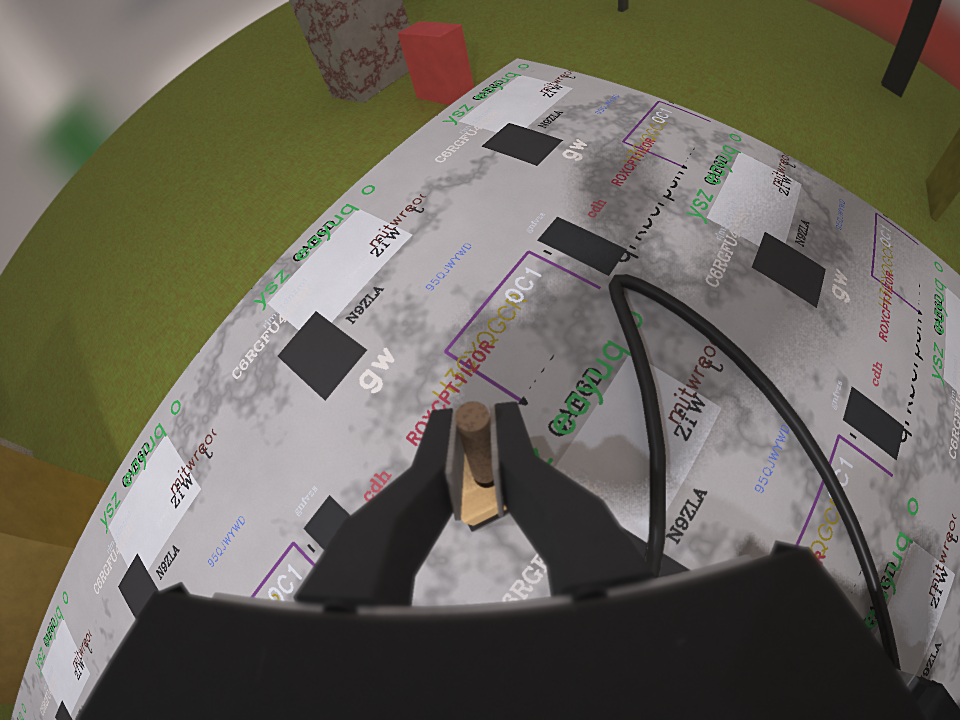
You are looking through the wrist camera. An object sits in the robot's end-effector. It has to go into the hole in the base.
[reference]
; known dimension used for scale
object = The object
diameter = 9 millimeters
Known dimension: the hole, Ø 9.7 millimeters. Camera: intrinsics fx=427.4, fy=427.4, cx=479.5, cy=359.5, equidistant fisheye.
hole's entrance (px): (486, 474)
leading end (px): (484, 470)
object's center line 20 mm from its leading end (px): (478, 444)
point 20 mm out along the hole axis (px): (478, 464)
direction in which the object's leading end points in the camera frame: [0.10, 0.61, 0.79]

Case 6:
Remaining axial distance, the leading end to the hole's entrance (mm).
Can't tell exactly when looking along the axis: probably 0 to 11 mm. A look from the side would help.
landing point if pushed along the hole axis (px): (487, 474)
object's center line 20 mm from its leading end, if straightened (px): (475, 458)

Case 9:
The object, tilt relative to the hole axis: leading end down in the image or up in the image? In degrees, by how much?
13 degrees down

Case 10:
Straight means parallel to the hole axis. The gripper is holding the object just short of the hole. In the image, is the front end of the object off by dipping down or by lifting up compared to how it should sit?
down

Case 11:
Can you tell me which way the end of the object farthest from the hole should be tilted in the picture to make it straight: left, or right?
Left

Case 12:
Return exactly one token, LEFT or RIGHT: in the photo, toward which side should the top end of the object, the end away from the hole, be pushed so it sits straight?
LEFT
